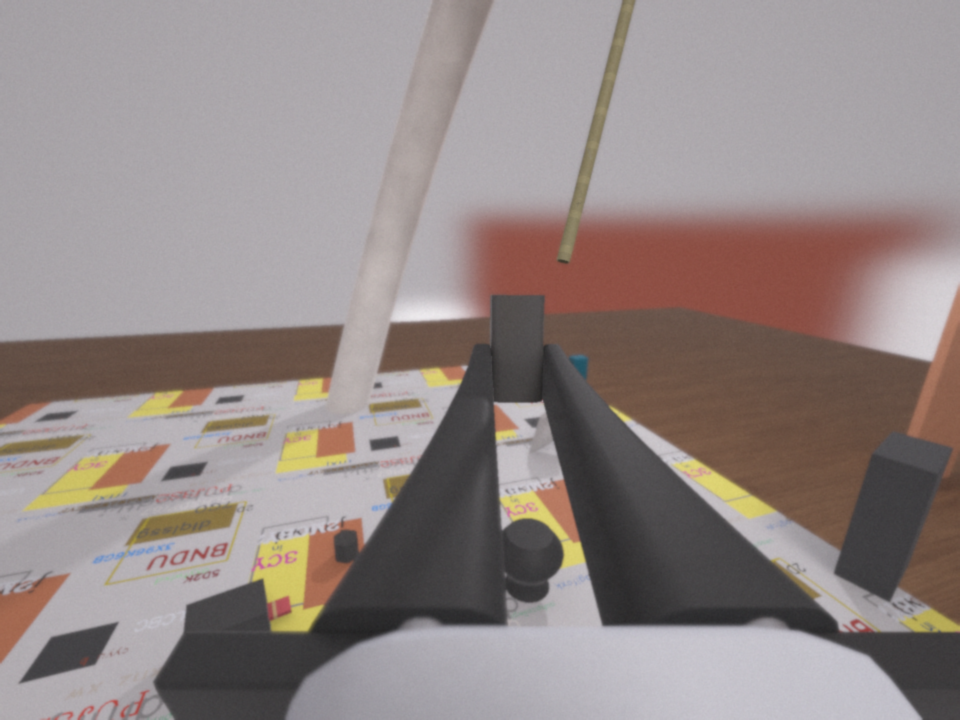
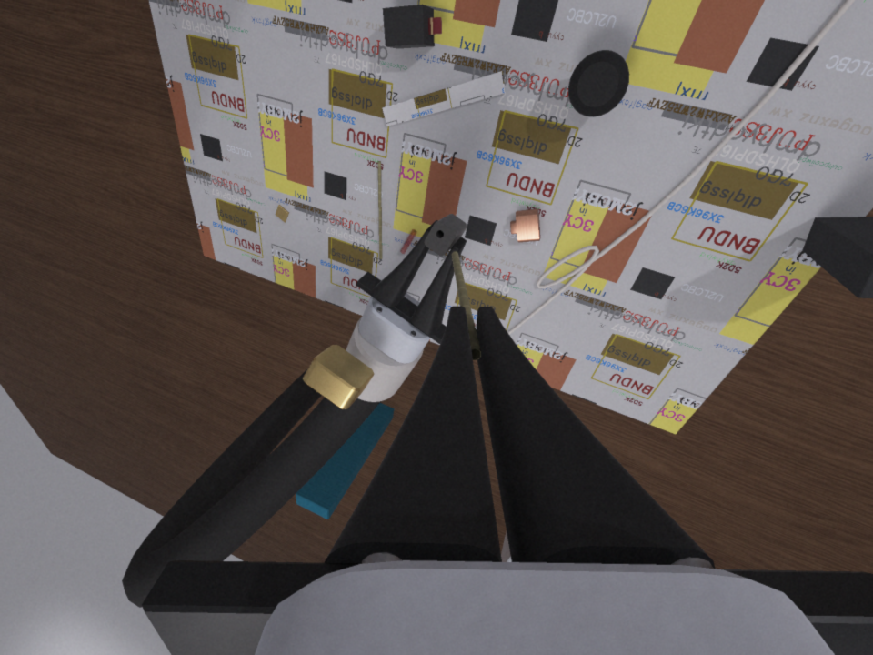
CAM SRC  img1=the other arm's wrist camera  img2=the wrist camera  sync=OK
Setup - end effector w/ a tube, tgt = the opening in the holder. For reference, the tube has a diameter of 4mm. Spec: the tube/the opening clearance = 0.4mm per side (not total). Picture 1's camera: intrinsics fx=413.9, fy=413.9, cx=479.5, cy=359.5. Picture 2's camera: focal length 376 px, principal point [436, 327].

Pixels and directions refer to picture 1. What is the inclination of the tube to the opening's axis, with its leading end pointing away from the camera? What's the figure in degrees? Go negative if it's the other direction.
-12
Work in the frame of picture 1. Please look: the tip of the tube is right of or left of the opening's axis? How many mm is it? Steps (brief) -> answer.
Leading end at [563, 261], opening at [511, 294]
Gap along the axis ≈ 10.0 mm
Pushed straight in, it lands at [561, 295]
Its miss has a component of 50.7 px right
Scale that way ≈ 3.28 px/mm
Offset = 50.7 / 3.28 = 15.5 mm
So: right, 15.5 mm
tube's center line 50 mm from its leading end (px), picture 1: [603, 103]
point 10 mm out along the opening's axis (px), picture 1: [511, 261]
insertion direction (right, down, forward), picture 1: [0.00, 0.99, 0.15]
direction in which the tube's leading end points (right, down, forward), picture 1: [-0.25, 0.97, -0.02]
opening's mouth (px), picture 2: [440, 234]
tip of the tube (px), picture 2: [454, 254]
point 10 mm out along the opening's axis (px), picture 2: [435, 237]
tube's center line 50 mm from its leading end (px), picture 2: [459, 279]
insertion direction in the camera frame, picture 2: [0.29, -0.41, 0.86]
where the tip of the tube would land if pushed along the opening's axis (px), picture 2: [458, 250]
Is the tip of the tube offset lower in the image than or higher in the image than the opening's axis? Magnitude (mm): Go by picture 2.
lower, 9.4 mm
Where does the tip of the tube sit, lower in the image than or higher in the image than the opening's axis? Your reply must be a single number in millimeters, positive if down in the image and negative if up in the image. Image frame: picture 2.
+9.4
